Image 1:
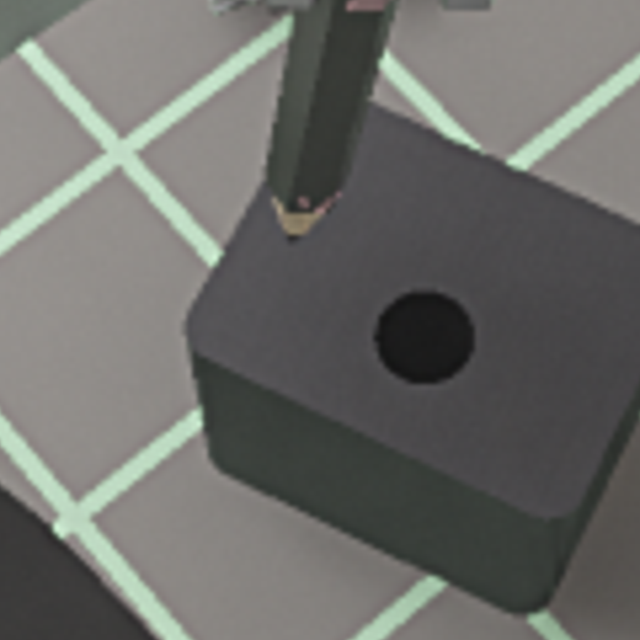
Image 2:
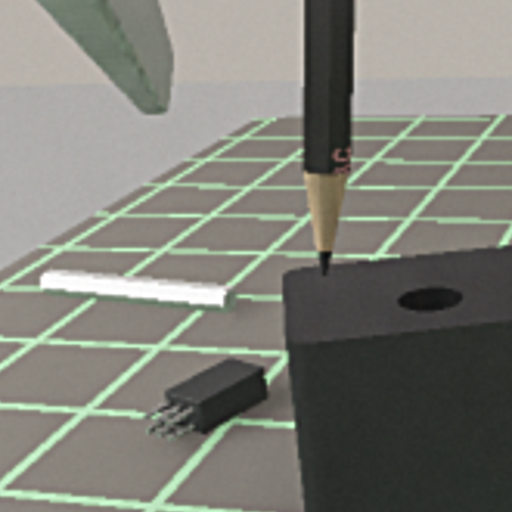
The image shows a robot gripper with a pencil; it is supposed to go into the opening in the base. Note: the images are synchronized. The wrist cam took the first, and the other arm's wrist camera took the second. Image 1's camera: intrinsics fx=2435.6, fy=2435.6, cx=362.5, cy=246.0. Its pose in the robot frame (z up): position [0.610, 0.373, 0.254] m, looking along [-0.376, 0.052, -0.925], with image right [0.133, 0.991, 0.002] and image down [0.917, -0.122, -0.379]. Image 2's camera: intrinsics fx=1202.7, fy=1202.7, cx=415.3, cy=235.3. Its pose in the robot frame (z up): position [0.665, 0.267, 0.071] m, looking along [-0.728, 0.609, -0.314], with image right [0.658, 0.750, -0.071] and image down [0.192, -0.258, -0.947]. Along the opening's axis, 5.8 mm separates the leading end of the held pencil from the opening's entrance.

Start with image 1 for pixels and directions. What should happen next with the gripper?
Swing the pencil's top 6° left and 3° away from the camera, pivoting on its leading end. Shift the pencil 15.0 mm right and 9.7 mm toward the camera. Then slide it straight in.
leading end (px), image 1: (291, 238)
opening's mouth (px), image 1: (424, 337)
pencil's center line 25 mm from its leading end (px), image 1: (311, 156)
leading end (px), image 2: (324, 275)
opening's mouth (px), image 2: (430, 299)
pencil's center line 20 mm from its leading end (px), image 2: (326, 162)
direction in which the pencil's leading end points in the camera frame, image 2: [-0.04, 0.96, 0.29]
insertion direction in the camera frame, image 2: [0.07, 0.95, 0.31]
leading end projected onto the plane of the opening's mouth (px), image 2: (327, 306)
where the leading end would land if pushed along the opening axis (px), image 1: (293, 257)
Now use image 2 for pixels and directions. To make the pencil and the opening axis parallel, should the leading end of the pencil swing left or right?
right
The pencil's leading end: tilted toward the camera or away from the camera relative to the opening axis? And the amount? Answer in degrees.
1° toward
